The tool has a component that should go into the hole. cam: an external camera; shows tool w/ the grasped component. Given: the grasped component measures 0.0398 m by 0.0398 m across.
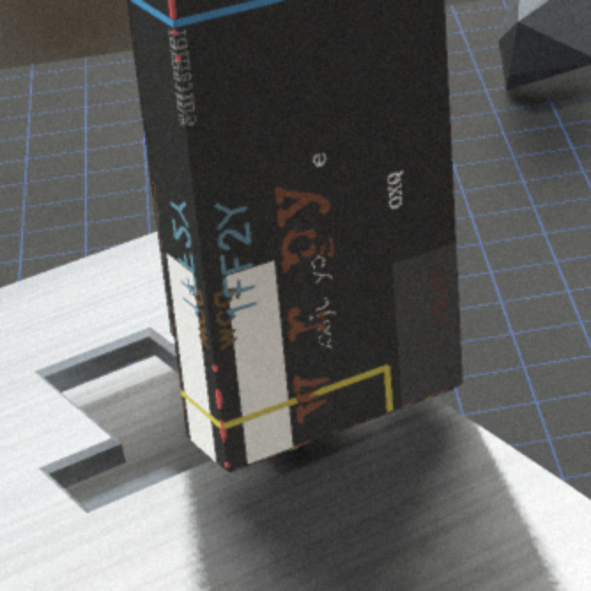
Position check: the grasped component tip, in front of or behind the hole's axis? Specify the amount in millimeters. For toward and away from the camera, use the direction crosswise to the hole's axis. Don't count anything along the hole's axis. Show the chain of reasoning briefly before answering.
Tip at (280, 377), hole at (156, 399)
Gap along the axis ≈ 4.2 mm
Pushed straight in, it lands at (285, 401)
Its miss has a component of 26.9 px toward the viewer
Scale that way ≈ 3.18 px/mm
Offset = 26.9 / 3.18 = 8.5 mm
=> In front, 8.5 mm
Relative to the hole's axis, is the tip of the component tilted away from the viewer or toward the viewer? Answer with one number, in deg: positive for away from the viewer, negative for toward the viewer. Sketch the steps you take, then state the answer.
Tip at (280, 377)
50 mm back along its center line: (249, 68)
If it were straight, that would be at (221, 68)
The difference has a component of 3.8 px toward the viewer
At about 2.65 px/mm, that's 3.8 / 2.65 = 1.4 mm
Its top leans asin(1.4 / 50) = 2° that way, so its tip points away from the viewer
=> 2
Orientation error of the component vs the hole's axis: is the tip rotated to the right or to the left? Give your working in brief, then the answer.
Tip at (280, 377)
50 mm back along its center line: (249, 68)
If it were straight, that would be at (221, 68)
The difference has a component of 27.1 px to the right
At about 7.29 px/mm, that's 27.1 / 7.29 = 3.7 mm
Its top leans asin(3.7 / 50) = 4° that way, so its tip points to the left
=> Left
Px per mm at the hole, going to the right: 6.7
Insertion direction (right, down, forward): [0.06, 0.84, 0.54]
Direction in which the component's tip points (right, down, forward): [-0.02, 0.84, 0.55]
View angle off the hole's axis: 61 degrees
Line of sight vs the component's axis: 60 degrees
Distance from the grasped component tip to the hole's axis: 20.7 mm
